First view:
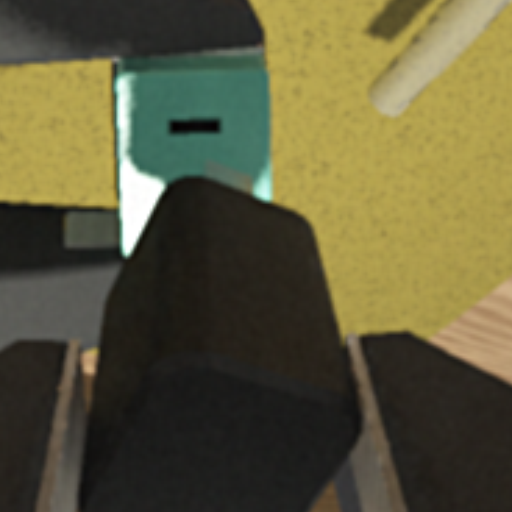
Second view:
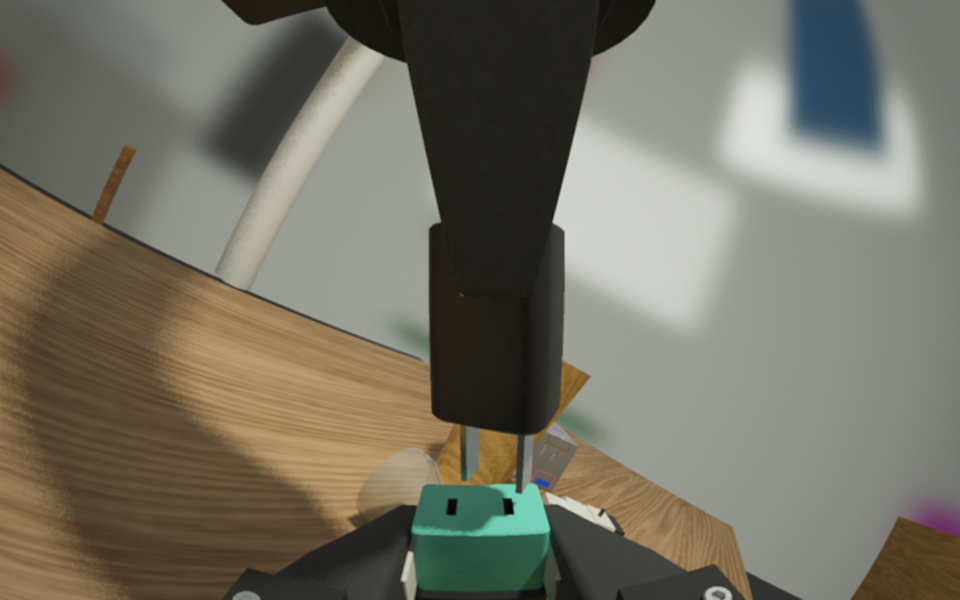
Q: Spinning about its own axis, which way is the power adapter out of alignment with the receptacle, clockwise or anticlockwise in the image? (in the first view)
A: It's out clockwise.
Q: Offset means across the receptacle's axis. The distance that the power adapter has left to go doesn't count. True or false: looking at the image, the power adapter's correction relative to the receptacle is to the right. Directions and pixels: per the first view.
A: False
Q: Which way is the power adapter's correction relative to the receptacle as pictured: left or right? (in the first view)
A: Left
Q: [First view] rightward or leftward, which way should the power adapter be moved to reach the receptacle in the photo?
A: leftward
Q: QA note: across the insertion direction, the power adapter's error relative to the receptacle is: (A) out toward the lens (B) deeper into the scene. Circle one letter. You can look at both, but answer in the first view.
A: B
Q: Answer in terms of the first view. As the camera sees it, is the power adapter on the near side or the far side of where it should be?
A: the far side
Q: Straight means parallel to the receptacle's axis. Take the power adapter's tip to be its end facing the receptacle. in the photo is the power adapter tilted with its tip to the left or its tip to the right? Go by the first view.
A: right
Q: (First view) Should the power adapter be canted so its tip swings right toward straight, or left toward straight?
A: Left
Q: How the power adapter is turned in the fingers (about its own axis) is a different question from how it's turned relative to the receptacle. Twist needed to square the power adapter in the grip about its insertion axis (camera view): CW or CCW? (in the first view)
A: CCW
